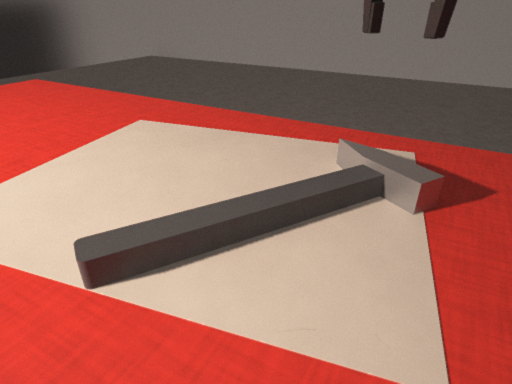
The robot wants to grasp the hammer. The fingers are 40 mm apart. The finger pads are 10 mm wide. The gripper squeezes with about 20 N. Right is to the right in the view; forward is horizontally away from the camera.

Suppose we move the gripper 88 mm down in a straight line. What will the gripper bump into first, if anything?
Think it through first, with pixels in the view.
Path of the gripper's tip: (399, 35) to (376, 163)
Height above the table: 122 mm to 34 mm
Nothing is in the way.
Answer: Nothing
